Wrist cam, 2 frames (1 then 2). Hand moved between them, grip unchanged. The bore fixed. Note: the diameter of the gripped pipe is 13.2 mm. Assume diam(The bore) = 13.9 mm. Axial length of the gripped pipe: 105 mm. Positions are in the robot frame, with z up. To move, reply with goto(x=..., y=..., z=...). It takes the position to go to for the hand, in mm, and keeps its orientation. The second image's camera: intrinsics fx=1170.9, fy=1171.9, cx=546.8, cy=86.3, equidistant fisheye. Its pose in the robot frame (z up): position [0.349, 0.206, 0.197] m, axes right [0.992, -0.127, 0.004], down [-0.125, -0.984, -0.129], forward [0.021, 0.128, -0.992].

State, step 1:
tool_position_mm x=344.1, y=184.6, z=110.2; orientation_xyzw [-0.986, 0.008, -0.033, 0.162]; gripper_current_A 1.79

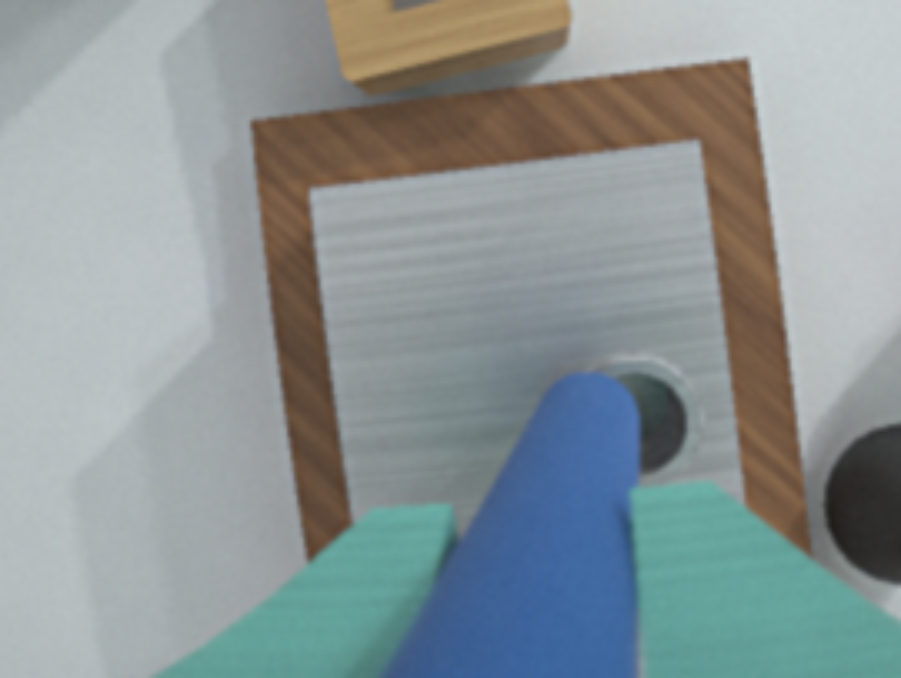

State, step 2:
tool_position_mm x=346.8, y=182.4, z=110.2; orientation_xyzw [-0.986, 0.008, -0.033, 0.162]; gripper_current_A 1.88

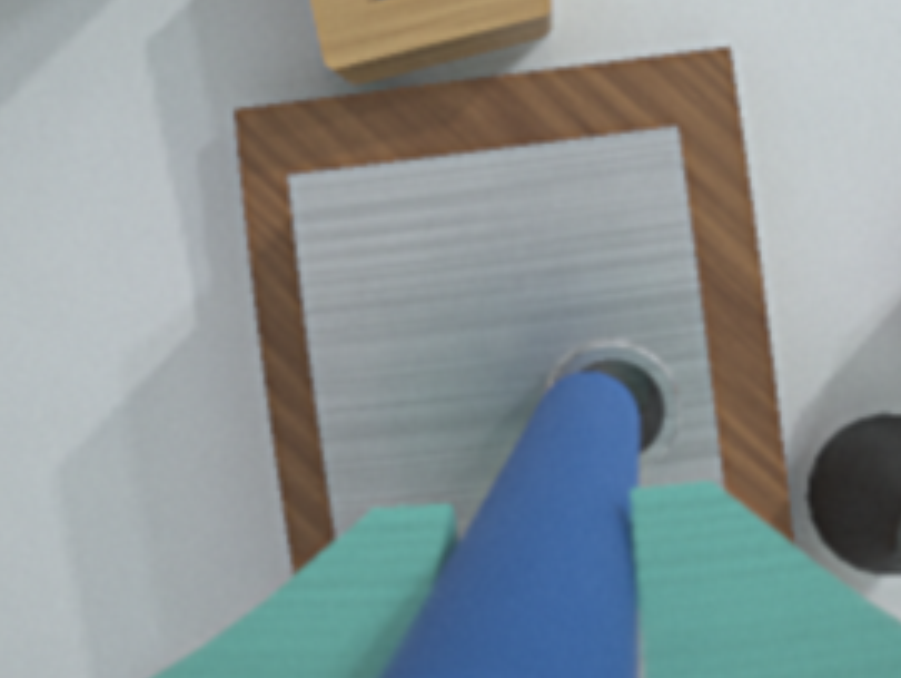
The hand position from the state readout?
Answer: x=346.8, y=182.4, z=110.2
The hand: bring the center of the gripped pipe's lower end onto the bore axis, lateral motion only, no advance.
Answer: goto(x=350.3, y=183.0, z=110.2)
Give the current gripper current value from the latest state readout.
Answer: 1.88 A
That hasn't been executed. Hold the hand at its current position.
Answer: goto(x=346.8, y=182.4, z=110.2)
